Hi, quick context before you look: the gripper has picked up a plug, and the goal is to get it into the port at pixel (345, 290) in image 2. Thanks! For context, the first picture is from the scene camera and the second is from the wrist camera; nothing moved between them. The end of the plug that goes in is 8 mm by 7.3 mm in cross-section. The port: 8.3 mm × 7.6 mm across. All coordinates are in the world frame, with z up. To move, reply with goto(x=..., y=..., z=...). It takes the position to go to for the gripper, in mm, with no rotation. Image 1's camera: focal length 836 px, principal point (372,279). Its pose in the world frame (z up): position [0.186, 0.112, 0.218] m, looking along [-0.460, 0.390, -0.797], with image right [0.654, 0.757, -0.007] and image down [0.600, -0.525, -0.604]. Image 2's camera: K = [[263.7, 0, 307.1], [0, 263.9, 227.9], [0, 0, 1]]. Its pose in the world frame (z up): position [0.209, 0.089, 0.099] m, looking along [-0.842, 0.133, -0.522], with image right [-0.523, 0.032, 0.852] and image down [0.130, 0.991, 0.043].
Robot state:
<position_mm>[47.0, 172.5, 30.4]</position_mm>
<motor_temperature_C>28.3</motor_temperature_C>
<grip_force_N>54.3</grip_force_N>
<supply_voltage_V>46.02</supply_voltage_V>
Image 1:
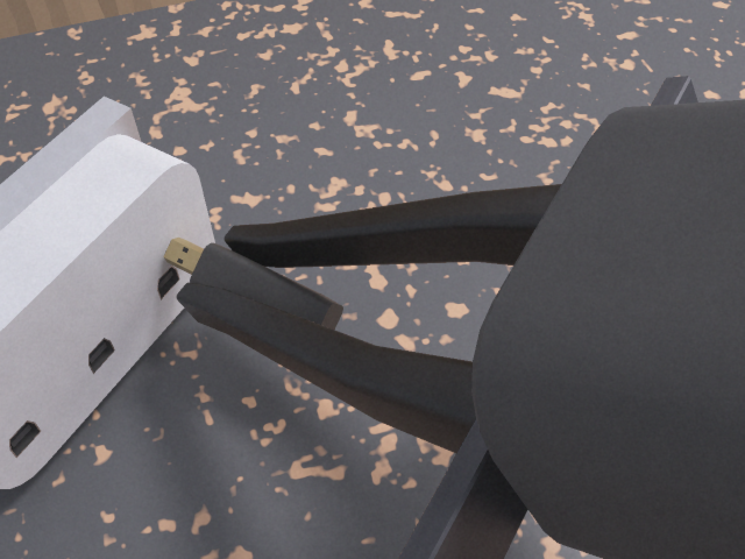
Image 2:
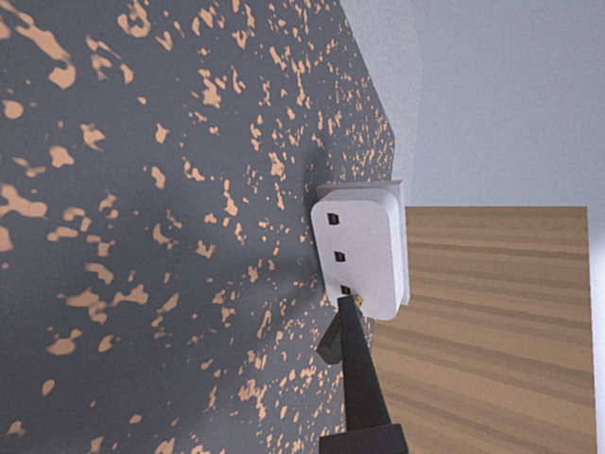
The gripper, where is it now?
[47.0, 172.5, 30.4]
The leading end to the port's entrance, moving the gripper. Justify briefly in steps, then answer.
Now at [47.0, 172.5, 30.4]
Move by [1.5, -5.1, -9.0]
x: 47.0 + 1.5 = 48.5
y: 172.5 - 5.1 = 167.4
z: 30.4 - 9.0 = 21.4
Answer: goto(x=48.5, y=167.4, z=21.4)
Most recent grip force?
54.3 N
